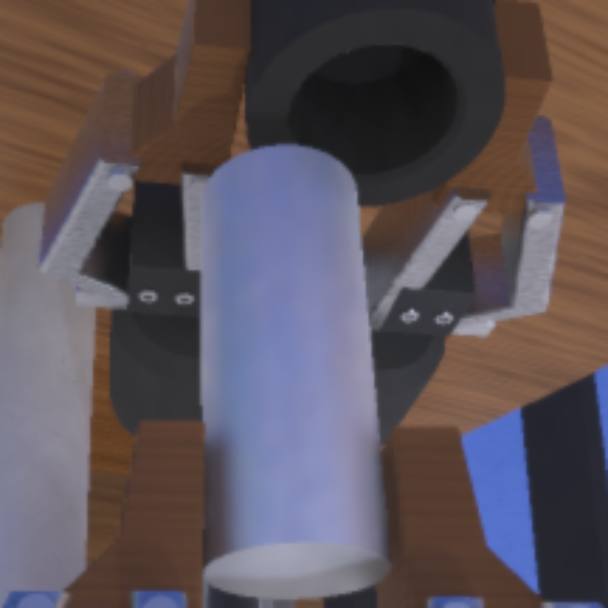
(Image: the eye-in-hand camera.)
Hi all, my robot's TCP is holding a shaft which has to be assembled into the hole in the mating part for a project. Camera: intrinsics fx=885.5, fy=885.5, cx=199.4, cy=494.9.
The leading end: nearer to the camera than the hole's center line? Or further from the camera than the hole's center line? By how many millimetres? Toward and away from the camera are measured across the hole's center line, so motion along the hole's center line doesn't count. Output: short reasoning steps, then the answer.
Leading end at (278, 203), hole at (372, 121)
Gap along the axis ≈ 10.4 mm
Pushed straight in, it lands at (277, 154)
Its miss has a component of 23.2 px further from the camera
Scale that way ≈ 4.5 px/mm
Offset = 23.2 / 4.5 = 5.2 mm
Answer: Further, 5.2 mm
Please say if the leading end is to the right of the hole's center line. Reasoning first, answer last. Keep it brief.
Leading end at (278, 203), hole at (372, 121)
Gap along the axis ≈ 10.4 mm
Pushed straight in, it lands at (277, 154)
Its miss has a component of 96.9 px to the left
Scale that way ≈ 6.09 px/mm
Offset = 96.9 / 6.09 = 15.9 mm
Answer: No
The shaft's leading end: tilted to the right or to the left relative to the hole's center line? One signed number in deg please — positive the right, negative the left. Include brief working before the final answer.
Leading end at (278, 203)
50 mm back along its center line: (291, 478)
If it were straight, that would be at (284, 478)
The difference has a component of 7.5 px to the right
At about 6.94 px/mm, that's 7.5 / 6.94 = 1.1 mm
Its tail end leans asin(1.1 / 50) = 1° that way, so its leading end points to the left
Answer: -1
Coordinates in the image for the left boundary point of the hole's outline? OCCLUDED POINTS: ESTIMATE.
(289, 130)
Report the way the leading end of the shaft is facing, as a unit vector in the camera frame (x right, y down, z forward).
[-0.01, -0.92, 0.38]
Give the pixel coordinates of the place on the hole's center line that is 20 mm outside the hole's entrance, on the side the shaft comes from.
(380, 219)
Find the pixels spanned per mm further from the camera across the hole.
4.7
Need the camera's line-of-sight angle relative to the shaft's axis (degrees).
49 degrees
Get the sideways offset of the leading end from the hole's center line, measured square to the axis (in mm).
16.7 mm
